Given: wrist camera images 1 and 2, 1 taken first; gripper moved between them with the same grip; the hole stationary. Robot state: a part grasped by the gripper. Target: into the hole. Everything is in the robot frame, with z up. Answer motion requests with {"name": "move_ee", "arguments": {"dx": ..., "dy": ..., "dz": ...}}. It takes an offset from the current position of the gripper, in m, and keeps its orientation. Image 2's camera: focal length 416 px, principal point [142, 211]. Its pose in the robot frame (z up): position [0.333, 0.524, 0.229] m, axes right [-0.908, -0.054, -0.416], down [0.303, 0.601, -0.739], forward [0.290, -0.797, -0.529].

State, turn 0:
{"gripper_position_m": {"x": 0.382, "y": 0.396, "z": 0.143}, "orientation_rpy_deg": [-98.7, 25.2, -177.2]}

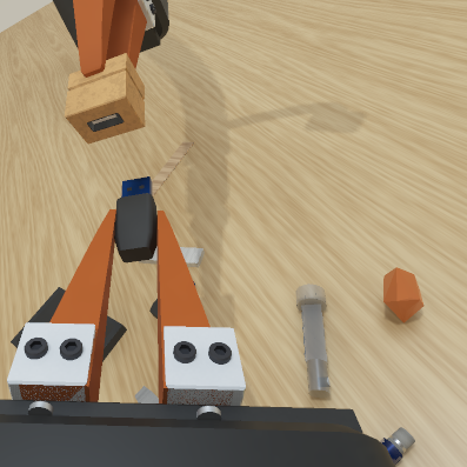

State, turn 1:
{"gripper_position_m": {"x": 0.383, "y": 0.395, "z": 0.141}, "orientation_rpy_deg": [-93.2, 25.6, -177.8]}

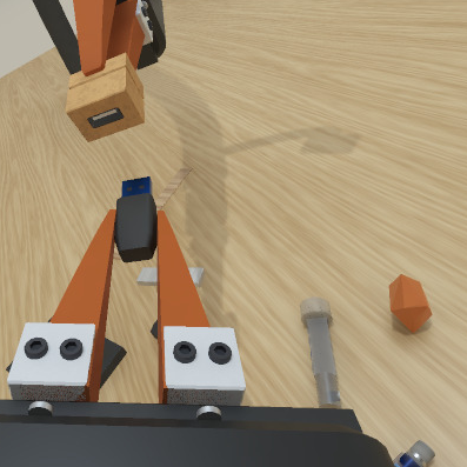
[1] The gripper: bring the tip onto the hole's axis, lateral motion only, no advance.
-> {"name": "move_ee", "arguments": {"dx": -0.002, "dy": 0.009, "dz": 0.030}}

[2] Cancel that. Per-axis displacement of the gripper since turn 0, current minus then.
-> {"x": 0.001, "y": -0.001, "z": -0.002}

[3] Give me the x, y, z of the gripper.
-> {"x": 0.383, "y": 0.395, "z": 0.141}
